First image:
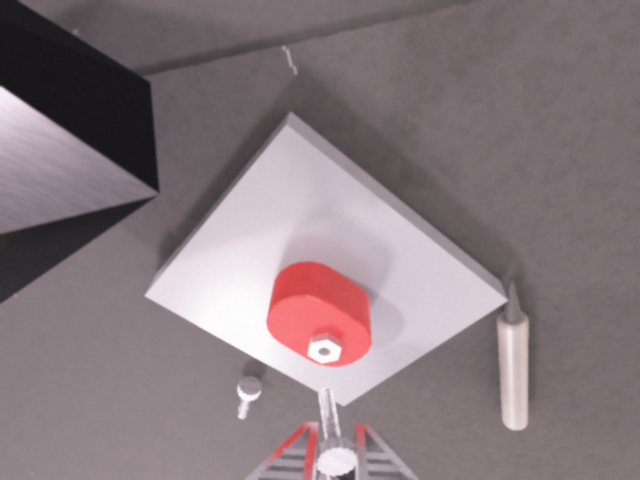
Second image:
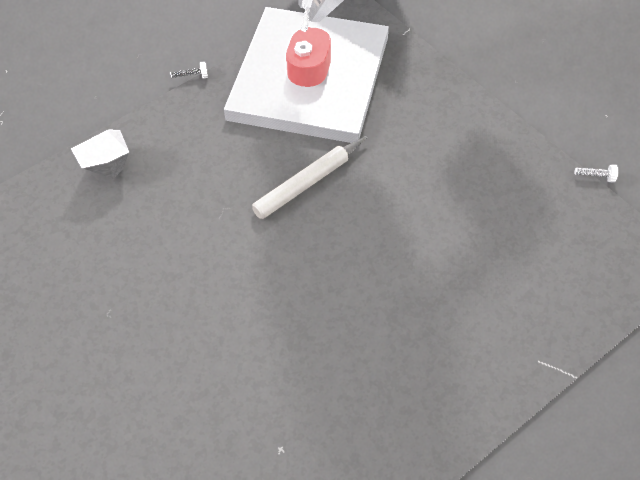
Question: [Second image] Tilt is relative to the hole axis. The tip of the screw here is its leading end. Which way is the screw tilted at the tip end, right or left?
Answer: Left

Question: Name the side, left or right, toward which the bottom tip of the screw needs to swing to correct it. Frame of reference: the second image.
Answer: right

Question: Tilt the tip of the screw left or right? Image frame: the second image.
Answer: Right

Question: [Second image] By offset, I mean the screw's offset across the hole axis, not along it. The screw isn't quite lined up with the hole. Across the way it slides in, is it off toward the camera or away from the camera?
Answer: toward

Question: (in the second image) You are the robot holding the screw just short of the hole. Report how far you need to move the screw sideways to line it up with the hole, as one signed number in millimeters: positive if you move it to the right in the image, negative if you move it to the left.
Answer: -1 mm

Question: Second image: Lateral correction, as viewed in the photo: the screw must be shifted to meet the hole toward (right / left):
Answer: Left

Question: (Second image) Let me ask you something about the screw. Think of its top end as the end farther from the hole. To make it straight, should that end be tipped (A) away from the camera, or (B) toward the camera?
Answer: A
